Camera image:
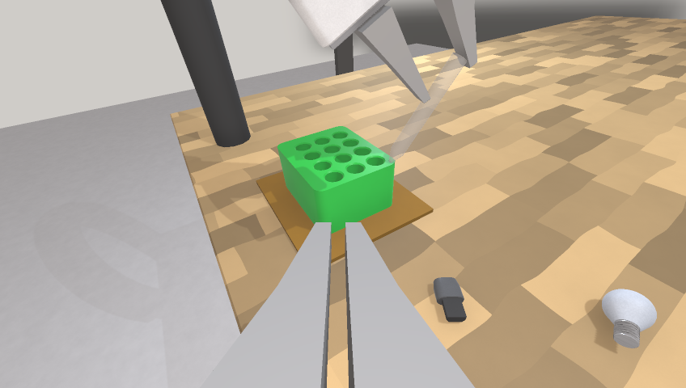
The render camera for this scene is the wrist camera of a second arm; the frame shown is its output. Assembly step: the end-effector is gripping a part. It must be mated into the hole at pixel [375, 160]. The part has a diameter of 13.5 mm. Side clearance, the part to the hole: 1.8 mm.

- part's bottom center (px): [390, 161]
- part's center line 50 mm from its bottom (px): [420, 115]
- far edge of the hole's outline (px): [375, 156]
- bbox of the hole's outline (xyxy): [366, 156, 384, 165]
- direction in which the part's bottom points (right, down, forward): [-0.48, 0.78, 0.41]
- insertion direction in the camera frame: [0.06, 0.79, 0.61]
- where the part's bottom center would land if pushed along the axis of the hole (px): [390, 162]
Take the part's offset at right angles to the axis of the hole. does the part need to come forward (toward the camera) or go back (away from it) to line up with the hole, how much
back, 3.8 mm
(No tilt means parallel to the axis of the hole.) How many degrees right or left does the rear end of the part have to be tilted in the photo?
30.1° left.
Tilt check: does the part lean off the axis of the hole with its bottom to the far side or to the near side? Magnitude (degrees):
near side, 14.9°
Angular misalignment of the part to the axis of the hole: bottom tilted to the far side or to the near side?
near side
